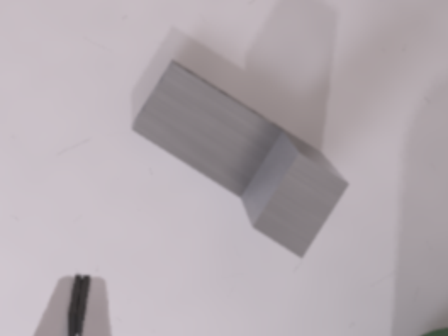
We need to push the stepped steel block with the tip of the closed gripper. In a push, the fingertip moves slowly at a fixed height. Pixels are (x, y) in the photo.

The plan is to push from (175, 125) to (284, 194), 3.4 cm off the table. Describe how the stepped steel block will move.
It slides along with almost no turn.
